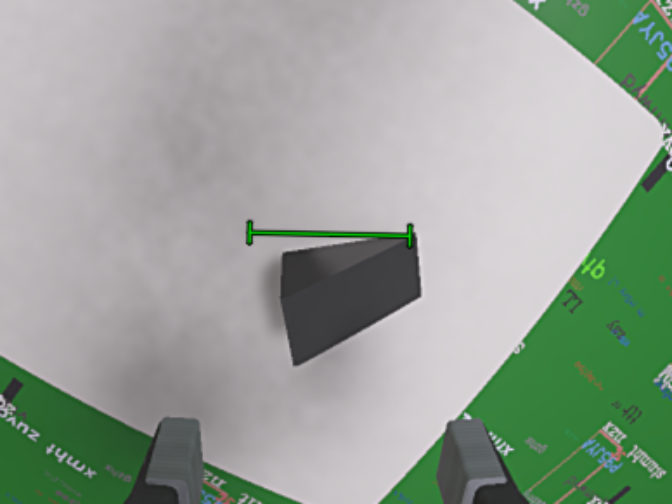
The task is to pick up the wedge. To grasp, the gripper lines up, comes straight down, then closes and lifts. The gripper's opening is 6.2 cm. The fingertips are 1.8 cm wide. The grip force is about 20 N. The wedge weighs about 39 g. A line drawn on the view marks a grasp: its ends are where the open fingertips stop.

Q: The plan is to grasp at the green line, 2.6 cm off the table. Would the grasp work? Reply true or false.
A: false
